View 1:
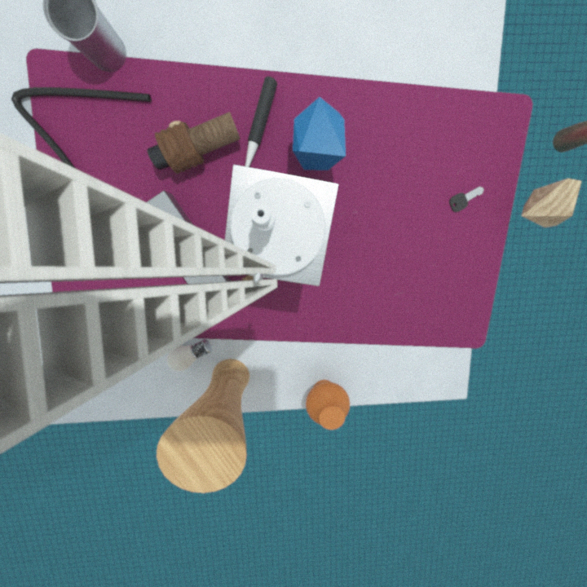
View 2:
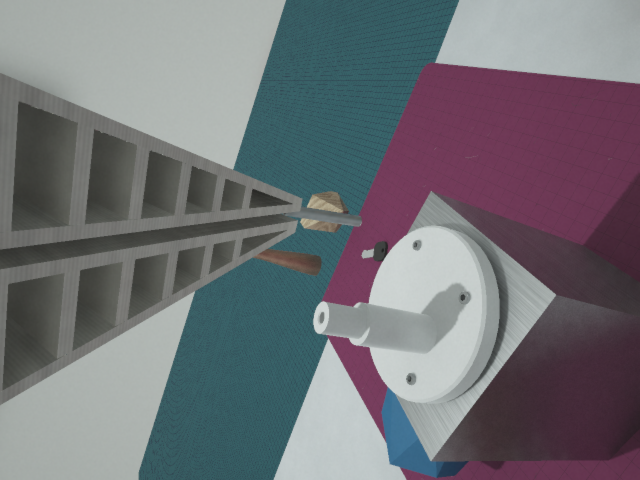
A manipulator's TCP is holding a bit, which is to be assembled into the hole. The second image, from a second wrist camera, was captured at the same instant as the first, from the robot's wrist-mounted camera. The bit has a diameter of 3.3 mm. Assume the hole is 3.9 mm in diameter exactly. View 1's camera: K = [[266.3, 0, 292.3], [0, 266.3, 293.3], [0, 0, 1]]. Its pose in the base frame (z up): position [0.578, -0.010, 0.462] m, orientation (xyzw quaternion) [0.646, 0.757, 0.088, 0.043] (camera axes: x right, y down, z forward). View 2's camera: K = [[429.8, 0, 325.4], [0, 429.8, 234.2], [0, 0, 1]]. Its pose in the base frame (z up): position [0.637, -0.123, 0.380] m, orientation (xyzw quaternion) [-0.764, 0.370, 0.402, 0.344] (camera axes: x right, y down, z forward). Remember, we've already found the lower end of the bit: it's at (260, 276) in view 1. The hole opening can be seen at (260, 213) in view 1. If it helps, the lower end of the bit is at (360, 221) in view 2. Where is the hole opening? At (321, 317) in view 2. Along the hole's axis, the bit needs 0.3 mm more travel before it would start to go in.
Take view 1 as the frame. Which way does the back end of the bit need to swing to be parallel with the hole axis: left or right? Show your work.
Leading end at (260, 276)
50 mm back along its center line: (257, 277)
If it were straight, that would be at (251, 294)
The difference has a component of 7.0 px right
At about 2.74 px/mm, that's 7.0 / 2.74 = 2.6 mm
Its back end leans asin(2.6 / 50) = 3° that way, so its leading end points left
=> Left
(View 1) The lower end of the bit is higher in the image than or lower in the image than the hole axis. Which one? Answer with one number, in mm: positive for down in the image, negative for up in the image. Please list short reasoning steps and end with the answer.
Leading end at (260, 276), hole at (260, 213)
Gap along the axis ≈ 0.3 mm
Pushed straight in, it lands at (260, 276)
Its miss has a component of 63.5 px down in the image
Scale that way ≈ 1.88 px/mm
Offset = 63.5 / 1.88 = 33.8 mm
=> +33.8
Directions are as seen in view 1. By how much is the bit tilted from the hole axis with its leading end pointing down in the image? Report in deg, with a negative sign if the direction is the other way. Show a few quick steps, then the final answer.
Leading end at (260, 276)
50 mm back along its center line: (257, 277)
If it were straight, that would be at (251, 294)
The difference has a component of 16.8 px up in the image
At about 2.7 px/mm, that's 16.8 / 2.7 = 6.2 mm
Its back end leans asin(6.2 / 50) = 7° that way, so its leading end points down in the image
=> +7
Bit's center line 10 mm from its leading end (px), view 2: (329, 216)
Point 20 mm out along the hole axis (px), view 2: (262, 308)
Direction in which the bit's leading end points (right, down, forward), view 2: [0.92, 0.13, 0.36]
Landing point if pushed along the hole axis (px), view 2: (360, 221)
